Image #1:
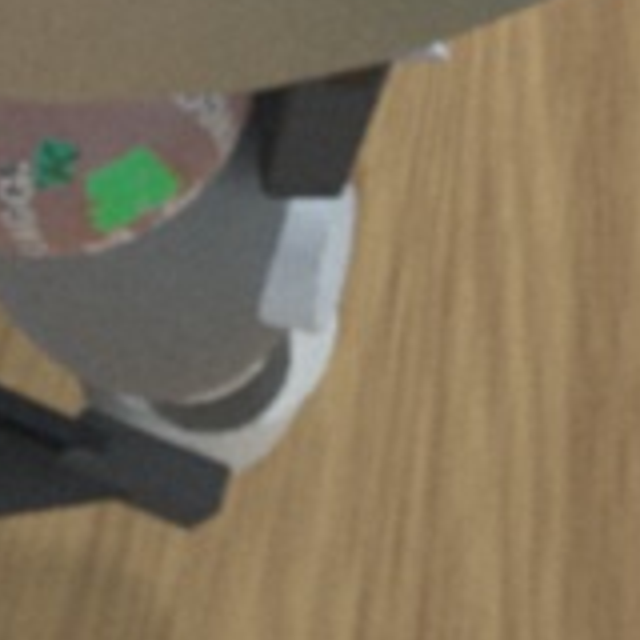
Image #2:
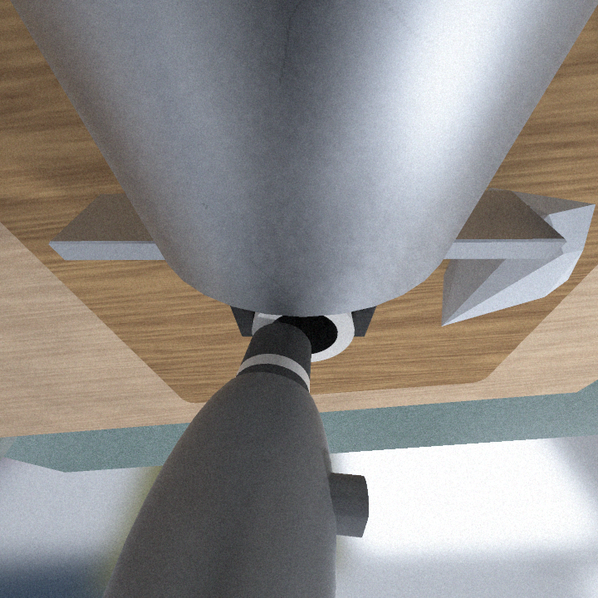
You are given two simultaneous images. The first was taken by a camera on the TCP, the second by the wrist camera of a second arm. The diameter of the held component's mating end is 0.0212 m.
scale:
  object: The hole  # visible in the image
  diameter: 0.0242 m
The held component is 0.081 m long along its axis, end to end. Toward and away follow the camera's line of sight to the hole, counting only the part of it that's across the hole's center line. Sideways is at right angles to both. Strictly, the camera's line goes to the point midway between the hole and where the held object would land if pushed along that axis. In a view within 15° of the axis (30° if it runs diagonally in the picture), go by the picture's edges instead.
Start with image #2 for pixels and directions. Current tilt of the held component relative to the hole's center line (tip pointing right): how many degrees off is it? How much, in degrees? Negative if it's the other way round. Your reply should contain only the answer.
+5
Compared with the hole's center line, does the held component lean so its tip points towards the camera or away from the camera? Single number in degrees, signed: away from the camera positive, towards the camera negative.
+15
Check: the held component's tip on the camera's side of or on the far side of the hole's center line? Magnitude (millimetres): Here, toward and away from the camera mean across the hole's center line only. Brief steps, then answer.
Image #2: tip at (281, 346), hole at (303, 335)
Image #1: tip at (212, 354), hole at (206, 302)
Let g be the gap along the axis, d the offset away from image #2's camera, and s the offset to the right in image #2
s ≈ -7.4 mm
In image #2 it looks 4.0 mm out along the axis: 0.79 g + 0.61 d + 0.03 s = 4.0
In image #1 it looks 2.7 mm across the axis (right is positive): 1.0 d + 0.06 s = 2.7
Solving: g = 2.9 mm, d = 3.1 mm
Final answer: 3.1 mm to the far side
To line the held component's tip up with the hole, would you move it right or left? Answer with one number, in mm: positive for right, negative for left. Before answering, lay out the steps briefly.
Tip at (281, 346), hole at (303, 335)
Gap along the axis ≈ 2.9 mm
Pushed straight in, it lands at (281, 339)
Its miss has a component of 20.9 px left
Scale that way ≈ 2.83 px/mm
Offset = 20.9 / 2.83 = 7.4 mm
Final answer: +7.4
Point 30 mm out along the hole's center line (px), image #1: (234, 214)
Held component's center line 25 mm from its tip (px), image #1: (175, 285)
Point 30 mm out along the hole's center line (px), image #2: (303, 428)
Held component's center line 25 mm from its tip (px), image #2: (266, 409)
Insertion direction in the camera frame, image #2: [0.01, -0.69, 0.72]
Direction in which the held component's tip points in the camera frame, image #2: [0.08, -0.47, 0.88]
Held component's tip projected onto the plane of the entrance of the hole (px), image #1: (209, 360)
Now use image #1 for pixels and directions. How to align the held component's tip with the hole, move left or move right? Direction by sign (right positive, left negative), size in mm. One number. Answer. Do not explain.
-2.9
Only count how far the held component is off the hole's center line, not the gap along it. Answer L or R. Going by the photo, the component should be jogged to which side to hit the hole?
L
